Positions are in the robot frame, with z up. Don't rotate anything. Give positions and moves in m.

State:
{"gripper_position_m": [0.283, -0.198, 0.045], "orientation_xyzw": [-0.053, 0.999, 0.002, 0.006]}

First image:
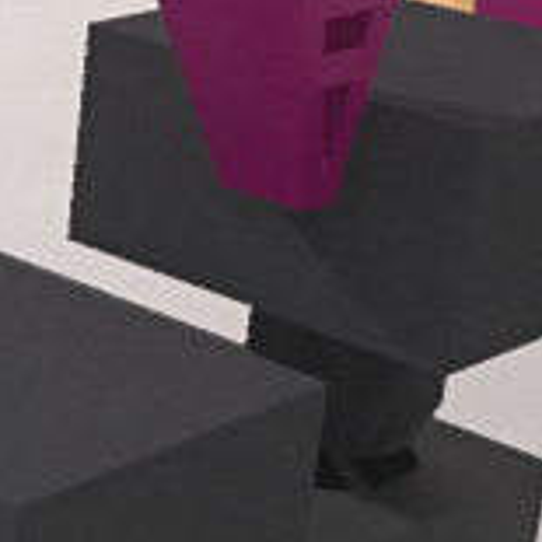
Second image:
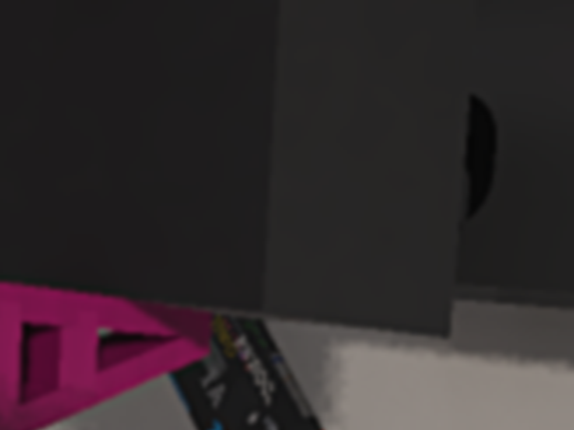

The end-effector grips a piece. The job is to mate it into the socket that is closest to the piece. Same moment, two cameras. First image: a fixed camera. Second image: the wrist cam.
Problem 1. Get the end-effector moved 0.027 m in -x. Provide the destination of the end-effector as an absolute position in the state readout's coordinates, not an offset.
[0.256, -0.198, 0.045]

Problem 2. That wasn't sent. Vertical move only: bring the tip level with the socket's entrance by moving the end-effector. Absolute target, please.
[0.283, -0.198, 0.045]
